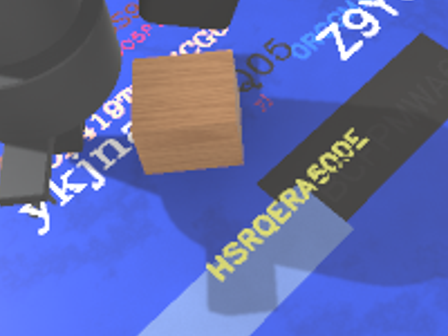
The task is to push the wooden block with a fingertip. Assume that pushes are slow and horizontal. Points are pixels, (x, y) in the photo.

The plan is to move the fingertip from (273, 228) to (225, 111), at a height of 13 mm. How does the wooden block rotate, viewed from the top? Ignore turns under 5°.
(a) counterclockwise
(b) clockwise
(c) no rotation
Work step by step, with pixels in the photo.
In the photo, it goes mostly up.
The center of mass is at (188, 112). Projected to the push's height, it's at (190, 117).
The push's line passes right of the center of mass.
Pushing up, right of the center of mass, turns it counterclockwise.
Answer: a
